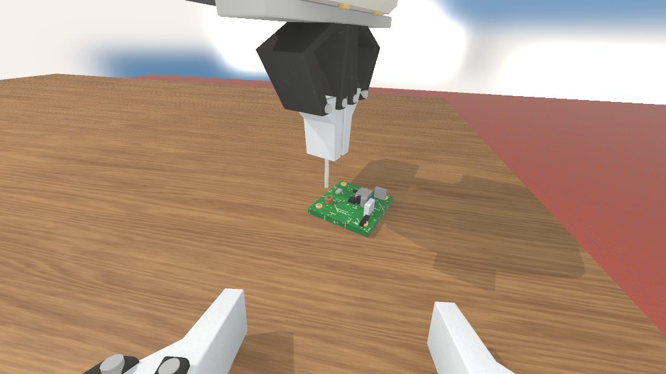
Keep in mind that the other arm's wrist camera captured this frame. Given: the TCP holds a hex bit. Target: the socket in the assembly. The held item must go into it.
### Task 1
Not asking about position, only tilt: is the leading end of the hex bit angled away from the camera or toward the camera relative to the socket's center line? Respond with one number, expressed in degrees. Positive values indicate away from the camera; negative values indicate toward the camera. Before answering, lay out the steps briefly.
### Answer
Leading end at (326, 187)
20 mm back along its center line: (326, 161)
If it were straight, that would be at (326, 161)
The difference has a component of 0.1 px toward the camera
At about 0.66 px/mm, that's 0.1 / 0.66 = 0.2 mm
Its rear end leans asin(0.2 / 20) = 1° that way, so its leading end points away from the camera
So: +1
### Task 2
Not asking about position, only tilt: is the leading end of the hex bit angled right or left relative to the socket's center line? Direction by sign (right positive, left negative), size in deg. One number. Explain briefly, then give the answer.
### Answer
Leading end at (326, 187)
20 mm back along its center line: (326, 161)
If it were straight, that would be at (326, 161)
The difference has a component of 0.1 px right
At about 1.51 px/mm, that's 0.1 / 1.51 = 0.1 mm
Its rear end leans asin(0.1 / 20) = 0° that way
So: 0
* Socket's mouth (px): (329, 197)
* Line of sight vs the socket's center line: 56 deg
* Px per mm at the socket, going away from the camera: 0.8
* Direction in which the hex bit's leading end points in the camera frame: [-0.03, 0.83, 0.55]
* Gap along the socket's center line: 7.8 mm
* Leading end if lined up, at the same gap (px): (329, 188)
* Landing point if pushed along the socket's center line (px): (326, 196)
